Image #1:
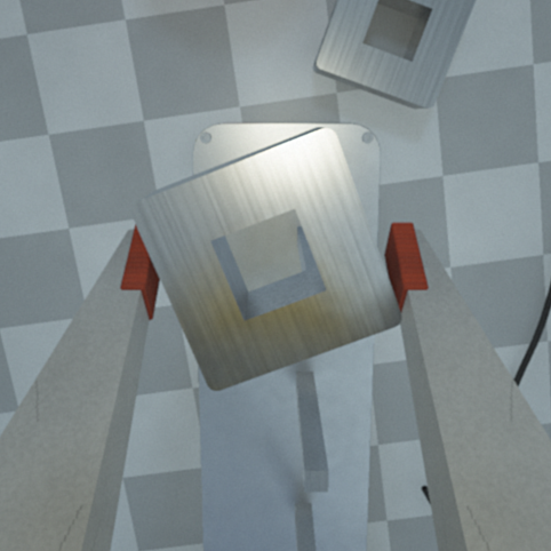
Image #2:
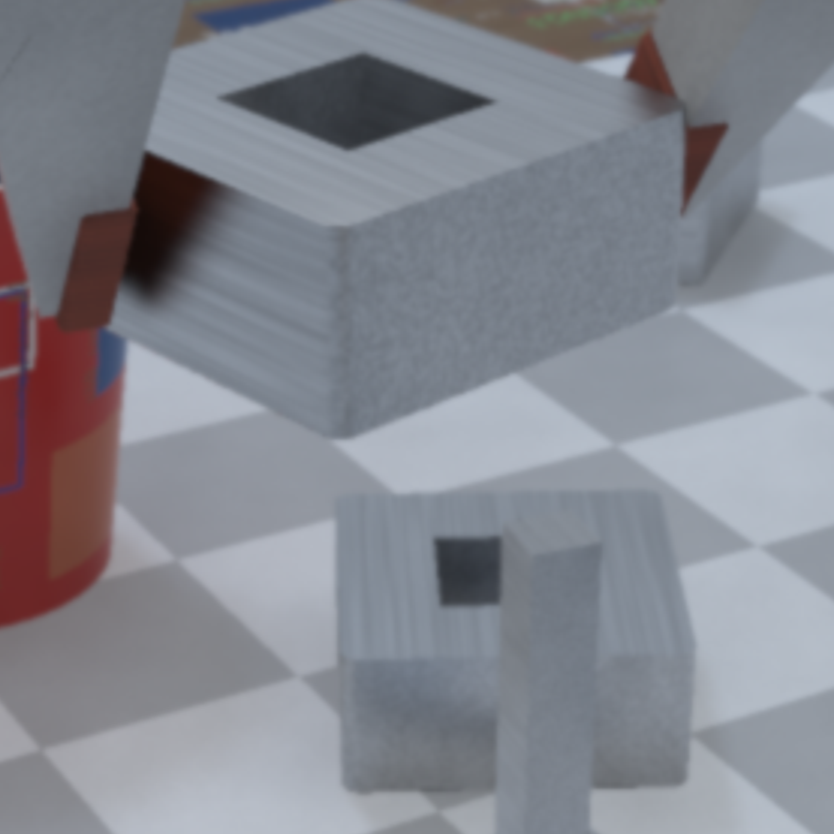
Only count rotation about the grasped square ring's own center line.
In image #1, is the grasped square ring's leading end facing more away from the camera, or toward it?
Away

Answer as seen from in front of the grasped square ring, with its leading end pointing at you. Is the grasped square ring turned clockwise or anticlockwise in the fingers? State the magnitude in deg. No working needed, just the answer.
Clockwise, 21°
